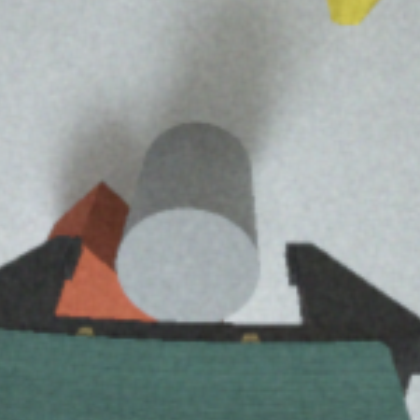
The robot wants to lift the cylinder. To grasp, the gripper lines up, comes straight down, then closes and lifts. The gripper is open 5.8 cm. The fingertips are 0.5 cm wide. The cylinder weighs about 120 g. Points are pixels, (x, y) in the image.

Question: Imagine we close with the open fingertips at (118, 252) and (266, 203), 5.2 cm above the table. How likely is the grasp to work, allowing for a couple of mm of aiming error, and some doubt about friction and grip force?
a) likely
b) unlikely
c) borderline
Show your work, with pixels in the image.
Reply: Way in: clear.
The fingers overlap it by 2.3 cm from their tips.
Width at the pads: 4.7 cm
Once gripped, the pads press on it head-on.
Weight: about 120 g
Center of mass: (193, 215), 0.3 cm horizontally from the middle of where it's gripped
The pads can hold that.
Answer: a
